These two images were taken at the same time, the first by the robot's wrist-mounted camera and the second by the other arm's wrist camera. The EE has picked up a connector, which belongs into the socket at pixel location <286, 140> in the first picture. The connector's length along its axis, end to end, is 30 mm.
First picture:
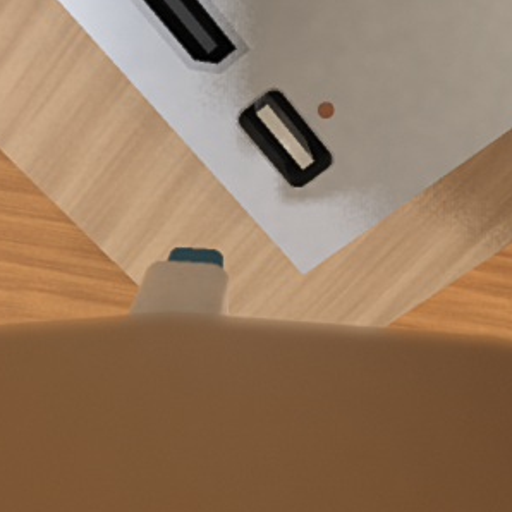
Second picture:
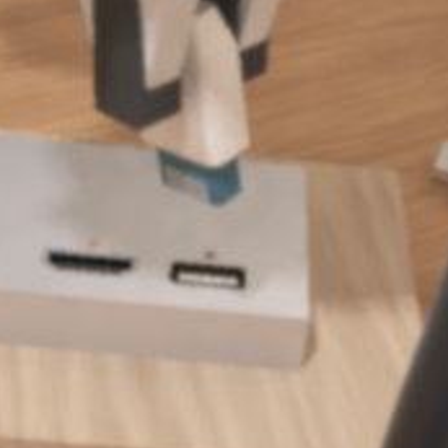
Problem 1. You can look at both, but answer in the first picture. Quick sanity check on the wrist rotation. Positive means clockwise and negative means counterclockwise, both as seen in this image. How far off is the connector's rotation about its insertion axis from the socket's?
40.1°

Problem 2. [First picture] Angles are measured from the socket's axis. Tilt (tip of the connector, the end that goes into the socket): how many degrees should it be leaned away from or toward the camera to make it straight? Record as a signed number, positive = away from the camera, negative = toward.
-9.1°

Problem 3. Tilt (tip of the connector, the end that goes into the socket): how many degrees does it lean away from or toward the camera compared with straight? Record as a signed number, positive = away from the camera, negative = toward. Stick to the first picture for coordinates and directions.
9.1°

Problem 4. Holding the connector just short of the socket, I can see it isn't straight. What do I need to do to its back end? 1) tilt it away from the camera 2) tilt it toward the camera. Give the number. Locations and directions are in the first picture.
1

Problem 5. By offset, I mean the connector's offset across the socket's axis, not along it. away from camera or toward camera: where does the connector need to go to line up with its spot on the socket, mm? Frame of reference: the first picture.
toward camera, 4 mm

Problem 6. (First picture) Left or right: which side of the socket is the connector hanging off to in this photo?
left

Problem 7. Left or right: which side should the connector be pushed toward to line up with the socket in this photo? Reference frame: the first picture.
right

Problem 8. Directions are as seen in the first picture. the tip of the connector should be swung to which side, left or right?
left
